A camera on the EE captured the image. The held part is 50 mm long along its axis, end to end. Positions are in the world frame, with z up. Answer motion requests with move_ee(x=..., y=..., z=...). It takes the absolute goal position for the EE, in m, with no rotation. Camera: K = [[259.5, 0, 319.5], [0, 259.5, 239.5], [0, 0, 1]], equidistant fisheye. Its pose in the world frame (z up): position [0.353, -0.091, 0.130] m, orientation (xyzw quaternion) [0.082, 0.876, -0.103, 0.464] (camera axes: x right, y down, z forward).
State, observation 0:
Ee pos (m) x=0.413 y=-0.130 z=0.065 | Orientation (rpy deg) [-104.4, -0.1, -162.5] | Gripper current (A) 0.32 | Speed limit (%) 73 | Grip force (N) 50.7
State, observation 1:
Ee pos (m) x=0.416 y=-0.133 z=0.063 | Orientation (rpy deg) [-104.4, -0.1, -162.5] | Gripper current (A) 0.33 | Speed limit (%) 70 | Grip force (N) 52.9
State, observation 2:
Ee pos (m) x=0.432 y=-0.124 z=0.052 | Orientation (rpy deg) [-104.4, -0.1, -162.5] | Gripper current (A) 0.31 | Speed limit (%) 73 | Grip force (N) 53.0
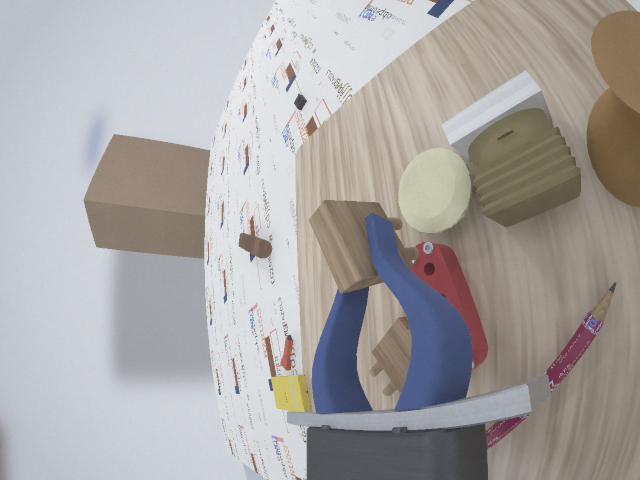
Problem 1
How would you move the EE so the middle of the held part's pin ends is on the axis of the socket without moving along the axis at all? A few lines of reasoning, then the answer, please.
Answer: Now at x=0.432 y=-0.124 z=0.052
Move by x=-0.007 y=0.025 z=0.000
x: 0.432 - 0.007 = 0.425
y: -0.124 + 0.025 = -0.099
z: 0.052 + 0.000 = 0.052
Final answer: move_ee(x=0.425, y=-0.099, z=0.052)

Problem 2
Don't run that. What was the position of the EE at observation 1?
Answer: x=0.416 y=-0.133 z=0.063
